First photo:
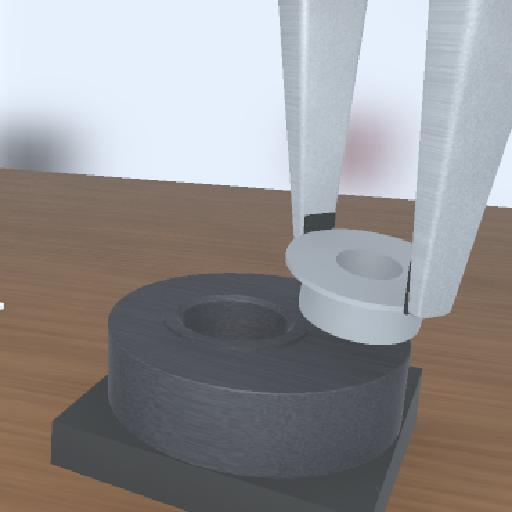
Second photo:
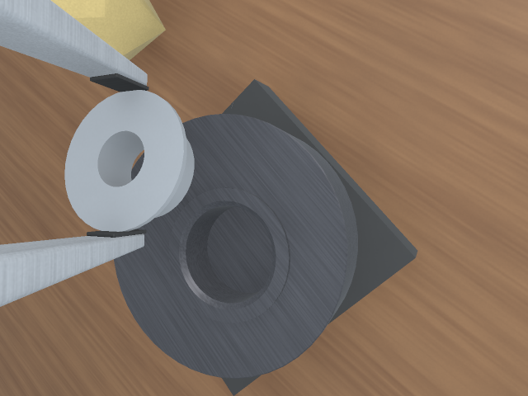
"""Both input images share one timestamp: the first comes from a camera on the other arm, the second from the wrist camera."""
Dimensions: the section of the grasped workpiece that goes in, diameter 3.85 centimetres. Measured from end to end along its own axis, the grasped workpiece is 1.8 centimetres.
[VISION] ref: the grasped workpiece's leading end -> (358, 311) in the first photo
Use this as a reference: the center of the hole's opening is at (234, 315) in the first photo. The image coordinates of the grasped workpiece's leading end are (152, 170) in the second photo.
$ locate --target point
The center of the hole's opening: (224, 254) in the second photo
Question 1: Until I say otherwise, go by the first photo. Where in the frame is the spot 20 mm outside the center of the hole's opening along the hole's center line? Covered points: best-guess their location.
(237, 264)
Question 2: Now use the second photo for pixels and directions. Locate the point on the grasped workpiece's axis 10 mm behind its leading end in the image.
(135, 164)
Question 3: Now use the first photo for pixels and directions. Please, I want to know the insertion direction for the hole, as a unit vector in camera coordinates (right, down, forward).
[0.01, 0.95, 0.30]
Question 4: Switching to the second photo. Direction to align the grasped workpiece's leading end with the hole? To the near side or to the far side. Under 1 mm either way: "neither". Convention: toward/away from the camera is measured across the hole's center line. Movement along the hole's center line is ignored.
near side
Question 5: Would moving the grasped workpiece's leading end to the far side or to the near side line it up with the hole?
near side
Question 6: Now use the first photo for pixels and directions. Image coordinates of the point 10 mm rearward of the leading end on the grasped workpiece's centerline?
(364, 285)
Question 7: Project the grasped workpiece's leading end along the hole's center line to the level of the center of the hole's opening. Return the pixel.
(354, 342)
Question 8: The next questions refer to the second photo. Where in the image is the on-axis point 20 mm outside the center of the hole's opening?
(198, 262)
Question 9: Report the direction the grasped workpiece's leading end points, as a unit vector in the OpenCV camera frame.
[0.36, 0.19, 0.91]
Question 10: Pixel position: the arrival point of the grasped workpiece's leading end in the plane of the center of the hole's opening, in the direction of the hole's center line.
(168, 172)
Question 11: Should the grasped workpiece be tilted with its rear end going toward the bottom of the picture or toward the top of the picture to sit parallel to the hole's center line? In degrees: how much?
9° down
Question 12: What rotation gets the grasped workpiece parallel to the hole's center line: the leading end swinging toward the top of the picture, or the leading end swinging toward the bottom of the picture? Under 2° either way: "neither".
up
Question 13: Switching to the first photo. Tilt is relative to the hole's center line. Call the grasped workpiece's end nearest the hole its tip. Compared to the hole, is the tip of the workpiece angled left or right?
Left.
